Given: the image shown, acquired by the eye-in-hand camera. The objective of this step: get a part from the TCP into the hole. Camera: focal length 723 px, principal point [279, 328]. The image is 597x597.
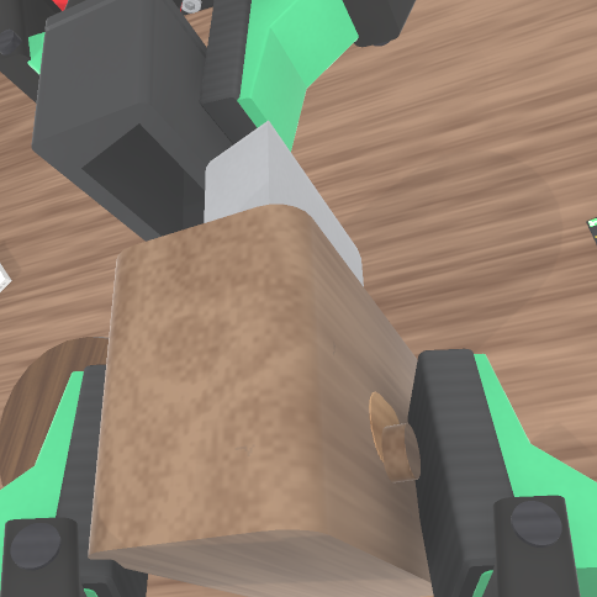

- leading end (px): [285, 202]
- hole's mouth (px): [171, 204]
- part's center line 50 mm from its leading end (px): [297, 558]
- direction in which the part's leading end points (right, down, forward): [-0.02, -0.89, 0.46]
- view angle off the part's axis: 53 degrees
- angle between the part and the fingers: 15 degrees
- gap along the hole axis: 6 mm
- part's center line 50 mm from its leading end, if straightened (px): [306, 561]
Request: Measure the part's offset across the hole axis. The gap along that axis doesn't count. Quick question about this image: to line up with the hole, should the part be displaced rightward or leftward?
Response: It should be displaced leftward.
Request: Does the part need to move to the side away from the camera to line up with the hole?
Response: Yes
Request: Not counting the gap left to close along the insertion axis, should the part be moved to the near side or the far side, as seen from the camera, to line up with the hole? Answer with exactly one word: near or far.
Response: far
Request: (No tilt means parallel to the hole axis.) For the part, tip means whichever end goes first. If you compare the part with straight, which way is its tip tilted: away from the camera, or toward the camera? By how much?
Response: Away from the camera, 3 degrees
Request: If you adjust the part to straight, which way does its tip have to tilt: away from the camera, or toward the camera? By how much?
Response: Toward the camera, 3 degrees
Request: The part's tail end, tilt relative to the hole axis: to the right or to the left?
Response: left
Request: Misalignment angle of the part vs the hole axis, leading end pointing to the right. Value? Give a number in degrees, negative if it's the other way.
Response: 2
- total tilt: 3 degrees
